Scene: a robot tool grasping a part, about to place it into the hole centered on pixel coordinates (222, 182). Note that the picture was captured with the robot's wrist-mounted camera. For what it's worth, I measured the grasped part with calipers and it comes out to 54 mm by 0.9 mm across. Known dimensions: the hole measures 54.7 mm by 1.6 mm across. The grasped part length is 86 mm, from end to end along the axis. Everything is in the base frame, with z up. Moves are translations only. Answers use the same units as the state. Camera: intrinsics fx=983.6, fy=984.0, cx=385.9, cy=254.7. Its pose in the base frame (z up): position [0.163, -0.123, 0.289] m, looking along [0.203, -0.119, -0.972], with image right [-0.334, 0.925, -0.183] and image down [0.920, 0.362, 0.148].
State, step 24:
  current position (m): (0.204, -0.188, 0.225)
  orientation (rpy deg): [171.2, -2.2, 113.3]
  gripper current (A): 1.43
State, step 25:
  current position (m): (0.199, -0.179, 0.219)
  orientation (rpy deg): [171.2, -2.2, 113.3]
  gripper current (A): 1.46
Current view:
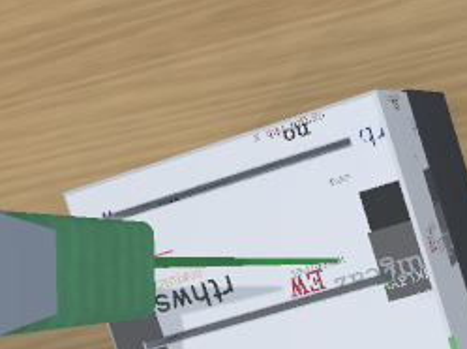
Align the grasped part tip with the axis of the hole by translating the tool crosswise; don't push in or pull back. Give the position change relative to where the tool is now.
(-0.007, -0.010, 0.000)
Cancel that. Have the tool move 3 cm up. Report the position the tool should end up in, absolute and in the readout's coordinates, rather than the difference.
(0.199, -0.179, 0.249)
